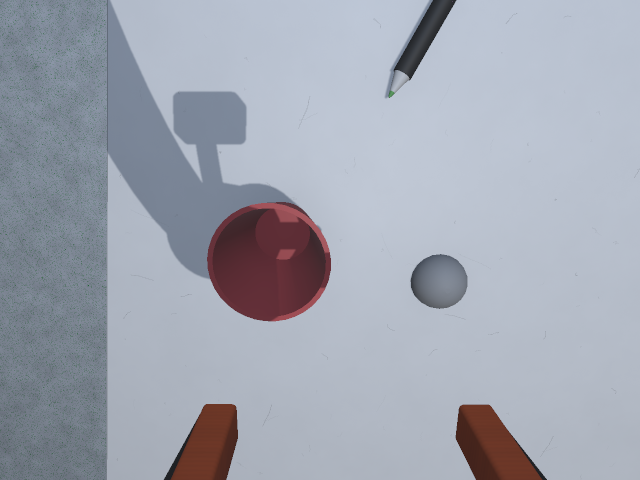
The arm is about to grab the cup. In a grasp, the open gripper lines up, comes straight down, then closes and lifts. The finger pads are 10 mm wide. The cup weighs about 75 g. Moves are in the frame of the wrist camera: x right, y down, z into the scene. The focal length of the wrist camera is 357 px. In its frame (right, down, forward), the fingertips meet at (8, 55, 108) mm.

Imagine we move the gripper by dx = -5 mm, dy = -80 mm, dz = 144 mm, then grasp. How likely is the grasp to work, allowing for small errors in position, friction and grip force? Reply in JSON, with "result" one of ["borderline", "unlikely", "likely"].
{"result": "unlikely"}

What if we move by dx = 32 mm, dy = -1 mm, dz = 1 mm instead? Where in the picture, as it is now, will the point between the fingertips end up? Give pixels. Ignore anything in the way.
(450, 417)

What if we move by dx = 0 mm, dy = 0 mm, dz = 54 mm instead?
(338, 360)

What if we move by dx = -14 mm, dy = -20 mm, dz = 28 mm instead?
(305, 331)

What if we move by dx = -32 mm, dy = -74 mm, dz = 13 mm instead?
(249, 182)
